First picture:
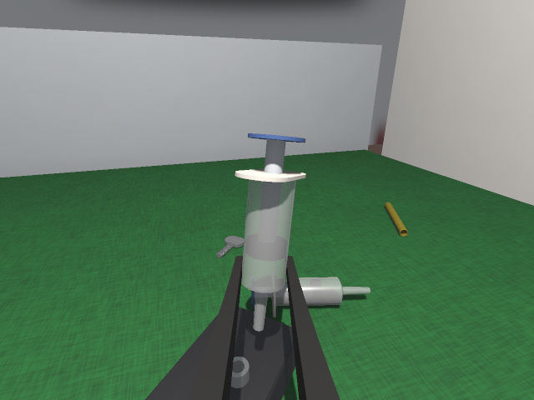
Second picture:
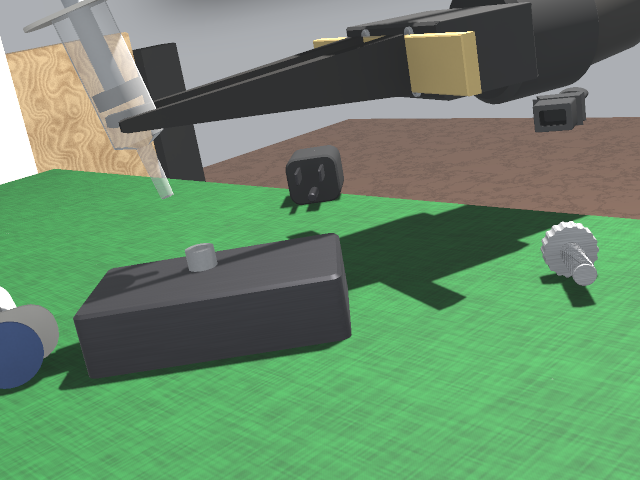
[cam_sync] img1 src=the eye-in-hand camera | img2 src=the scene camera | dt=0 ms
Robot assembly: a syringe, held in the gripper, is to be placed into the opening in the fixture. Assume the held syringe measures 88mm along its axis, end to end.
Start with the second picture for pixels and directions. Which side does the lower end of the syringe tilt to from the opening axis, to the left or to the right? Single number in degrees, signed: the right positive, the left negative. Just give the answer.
12.3
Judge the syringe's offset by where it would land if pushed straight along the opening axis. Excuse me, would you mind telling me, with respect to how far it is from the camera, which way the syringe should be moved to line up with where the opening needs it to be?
Nearer the camera
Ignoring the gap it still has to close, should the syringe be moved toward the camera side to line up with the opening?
Yes
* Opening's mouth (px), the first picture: [237, 366]
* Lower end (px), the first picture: [258, 327]
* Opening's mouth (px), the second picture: [199, 247]
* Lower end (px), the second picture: [167, 196]
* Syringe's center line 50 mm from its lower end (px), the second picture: [106, 68]
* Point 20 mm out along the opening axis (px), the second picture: [187, 195]
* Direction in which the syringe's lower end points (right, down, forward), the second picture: [0.38, 0.88, 0.28]
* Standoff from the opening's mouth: 19.5 mm
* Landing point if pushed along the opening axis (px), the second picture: [179, 246]
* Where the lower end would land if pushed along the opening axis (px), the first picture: [258, 357]
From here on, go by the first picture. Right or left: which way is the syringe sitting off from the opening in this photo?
right
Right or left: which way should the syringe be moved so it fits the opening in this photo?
left
